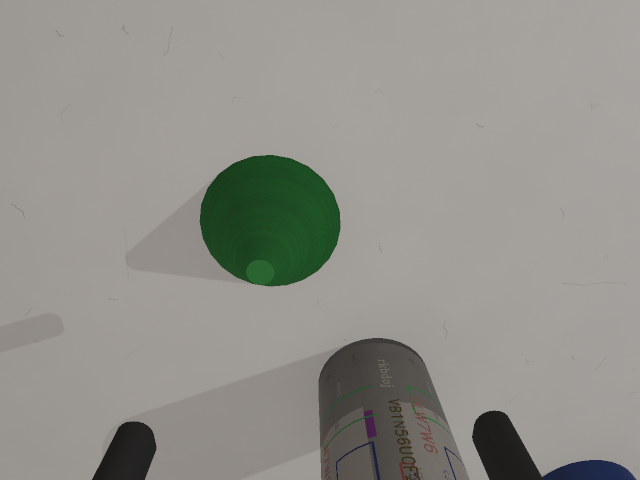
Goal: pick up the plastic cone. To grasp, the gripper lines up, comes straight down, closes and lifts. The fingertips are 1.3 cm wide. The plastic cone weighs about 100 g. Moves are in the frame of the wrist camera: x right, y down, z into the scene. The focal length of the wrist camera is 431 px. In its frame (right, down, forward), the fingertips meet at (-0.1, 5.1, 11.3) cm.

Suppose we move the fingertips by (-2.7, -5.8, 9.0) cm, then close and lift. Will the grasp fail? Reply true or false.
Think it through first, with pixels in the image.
Open fingertips: (172, 225) and (348, 221)
Their height above the table: 3.7 cm
Way in: clear.
The fingers overlap it by 1.8 cm from their tips.
They meet a corner or a slope.
That's too steep for friction to hold.
Answer: true

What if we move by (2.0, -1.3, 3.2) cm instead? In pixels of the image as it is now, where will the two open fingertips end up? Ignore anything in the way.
(252, 355) and (498, 348)

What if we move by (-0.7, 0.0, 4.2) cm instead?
(181, 383) and (411, 377)

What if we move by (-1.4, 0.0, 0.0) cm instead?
(101, 438) and (418, 428)

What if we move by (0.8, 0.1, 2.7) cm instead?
(212, 402) and (466, 394)

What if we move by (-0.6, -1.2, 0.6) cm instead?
(140, 386) and (441, 377)

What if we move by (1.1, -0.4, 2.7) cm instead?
(222, 388) and (477, 381)
